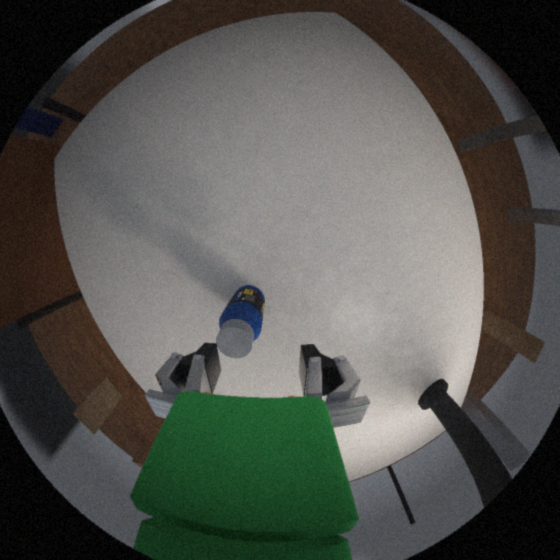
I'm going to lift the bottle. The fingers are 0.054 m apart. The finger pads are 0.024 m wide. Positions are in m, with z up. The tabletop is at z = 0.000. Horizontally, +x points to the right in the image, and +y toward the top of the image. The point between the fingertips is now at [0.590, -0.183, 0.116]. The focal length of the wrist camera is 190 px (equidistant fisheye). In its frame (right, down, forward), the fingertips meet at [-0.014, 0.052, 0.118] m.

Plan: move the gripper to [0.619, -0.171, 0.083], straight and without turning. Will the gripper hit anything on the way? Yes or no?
Yes
